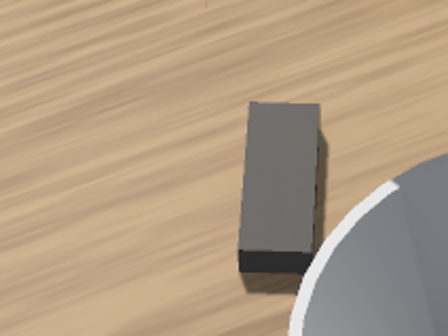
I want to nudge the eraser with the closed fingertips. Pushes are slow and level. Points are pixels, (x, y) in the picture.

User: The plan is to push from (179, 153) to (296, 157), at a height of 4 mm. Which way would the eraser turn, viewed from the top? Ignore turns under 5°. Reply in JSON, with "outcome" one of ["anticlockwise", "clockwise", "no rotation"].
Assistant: {"outcome": "clockwise"}
